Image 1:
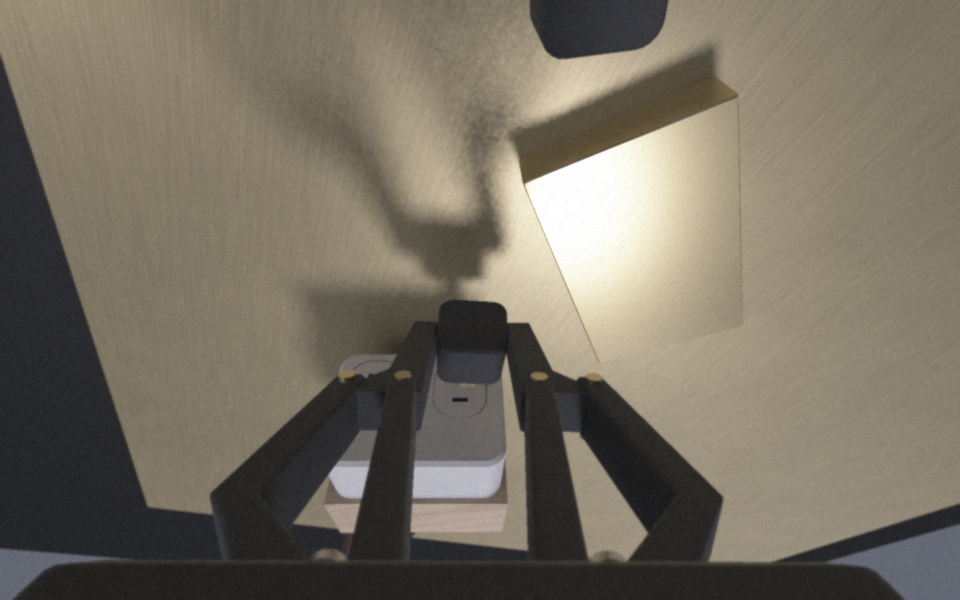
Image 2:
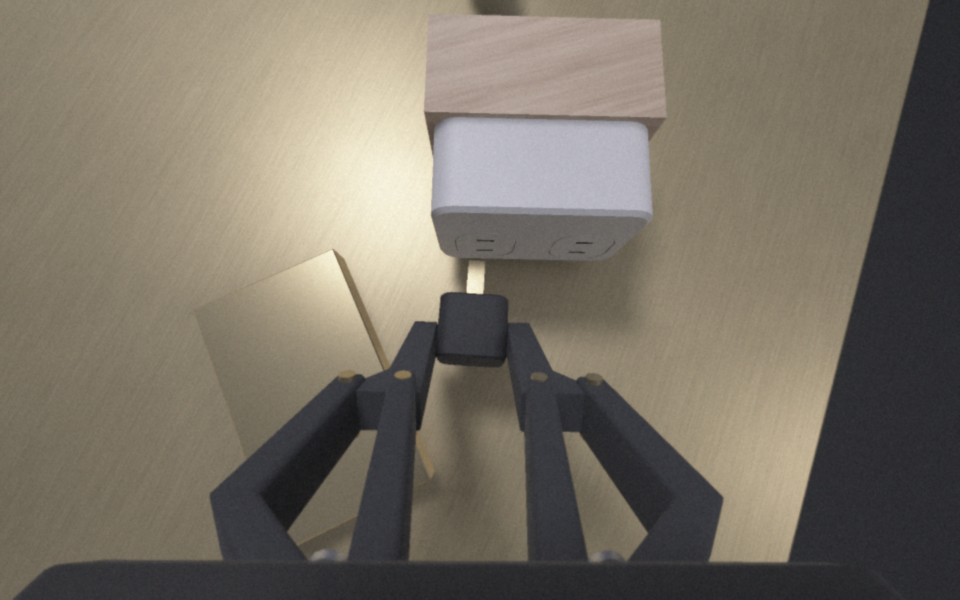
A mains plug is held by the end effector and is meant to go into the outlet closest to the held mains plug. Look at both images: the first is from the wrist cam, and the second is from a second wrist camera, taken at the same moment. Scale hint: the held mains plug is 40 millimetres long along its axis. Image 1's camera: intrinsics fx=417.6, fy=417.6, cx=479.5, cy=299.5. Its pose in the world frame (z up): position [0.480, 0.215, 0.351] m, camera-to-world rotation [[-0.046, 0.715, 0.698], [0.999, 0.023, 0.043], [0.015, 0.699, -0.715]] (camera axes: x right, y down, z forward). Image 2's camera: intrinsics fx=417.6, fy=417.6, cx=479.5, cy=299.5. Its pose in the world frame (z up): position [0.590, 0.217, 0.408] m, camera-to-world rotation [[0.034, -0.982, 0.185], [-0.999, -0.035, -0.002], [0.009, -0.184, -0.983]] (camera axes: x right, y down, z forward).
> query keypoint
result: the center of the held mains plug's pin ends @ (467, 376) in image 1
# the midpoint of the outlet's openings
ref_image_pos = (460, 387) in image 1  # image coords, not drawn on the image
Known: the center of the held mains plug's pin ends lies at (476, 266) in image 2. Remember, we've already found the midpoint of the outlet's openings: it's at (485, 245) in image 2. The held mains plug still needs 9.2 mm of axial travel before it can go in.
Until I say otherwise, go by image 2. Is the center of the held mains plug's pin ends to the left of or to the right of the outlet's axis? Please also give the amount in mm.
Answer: Left, 3 mm
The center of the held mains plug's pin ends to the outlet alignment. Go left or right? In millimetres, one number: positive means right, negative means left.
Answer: +3
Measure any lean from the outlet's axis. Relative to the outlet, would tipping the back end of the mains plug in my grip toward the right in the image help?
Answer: Yes
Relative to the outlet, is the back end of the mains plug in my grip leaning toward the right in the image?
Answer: No
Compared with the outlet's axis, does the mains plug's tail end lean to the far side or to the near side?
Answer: Near side
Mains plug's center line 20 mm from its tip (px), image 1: (470, 352)
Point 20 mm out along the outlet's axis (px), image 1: (460, 361)
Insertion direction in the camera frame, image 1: [-0.03, 0.71, 0.70]
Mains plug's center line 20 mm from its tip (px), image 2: (473, 313)
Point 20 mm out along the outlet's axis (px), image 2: (484, 292)
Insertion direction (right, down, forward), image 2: [0.02, -0.98, 0.18]
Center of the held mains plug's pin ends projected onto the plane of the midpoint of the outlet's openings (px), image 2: (477, 245)
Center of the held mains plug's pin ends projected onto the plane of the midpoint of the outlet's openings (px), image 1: (467, 387)
